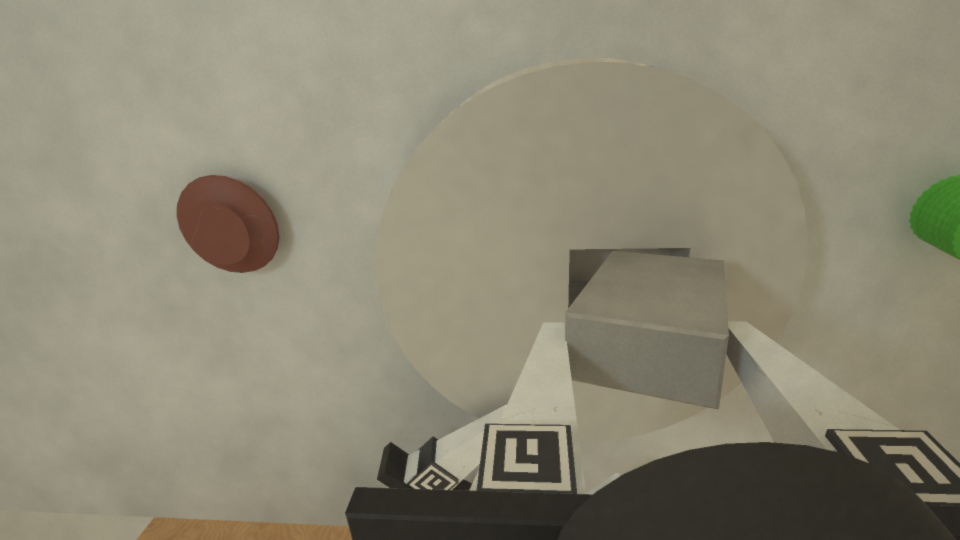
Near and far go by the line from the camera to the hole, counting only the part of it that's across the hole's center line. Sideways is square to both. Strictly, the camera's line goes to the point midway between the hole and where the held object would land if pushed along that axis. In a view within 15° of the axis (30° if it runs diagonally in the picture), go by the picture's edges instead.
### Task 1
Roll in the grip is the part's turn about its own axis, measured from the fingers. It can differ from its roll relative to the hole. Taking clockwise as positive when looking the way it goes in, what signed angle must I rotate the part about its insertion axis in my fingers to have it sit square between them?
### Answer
-1.6°
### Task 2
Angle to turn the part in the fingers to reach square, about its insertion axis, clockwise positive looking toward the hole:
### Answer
-1.6°
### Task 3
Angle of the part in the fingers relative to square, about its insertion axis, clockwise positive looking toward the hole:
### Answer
+1.6°
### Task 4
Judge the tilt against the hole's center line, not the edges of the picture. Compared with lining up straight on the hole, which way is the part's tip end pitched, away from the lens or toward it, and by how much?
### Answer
Away from the lens, 16.8°
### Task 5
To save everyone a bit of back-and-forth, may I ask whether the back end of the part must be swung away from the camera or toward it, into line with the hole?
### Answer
Away
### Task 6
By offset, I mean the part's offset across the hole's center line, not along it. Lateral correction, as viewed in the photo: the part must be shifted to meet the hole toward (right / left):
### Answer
Left
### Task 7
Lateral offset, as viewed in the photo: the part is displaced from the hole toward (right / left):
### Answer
Right
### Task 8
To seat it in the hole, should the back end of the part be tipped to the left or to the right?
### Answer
right
